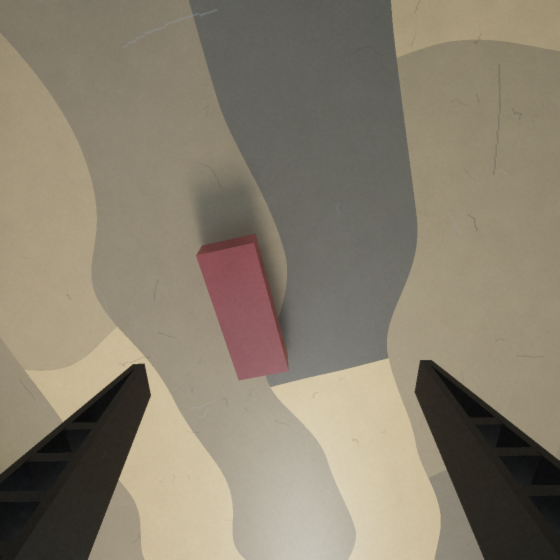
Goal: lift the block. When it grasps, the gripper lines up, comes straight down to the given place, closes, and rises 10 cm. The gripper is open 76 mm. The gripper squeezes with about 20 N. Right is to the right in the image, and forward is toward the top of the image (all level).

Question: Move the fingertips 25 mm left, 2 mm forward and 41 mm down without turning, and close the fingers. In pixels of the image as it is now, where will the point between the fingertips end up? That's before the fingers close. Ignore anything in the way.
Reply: (216, 303)

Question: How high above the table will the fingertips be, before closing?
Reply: 5 mm

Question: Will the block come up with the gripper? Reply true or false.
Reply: true
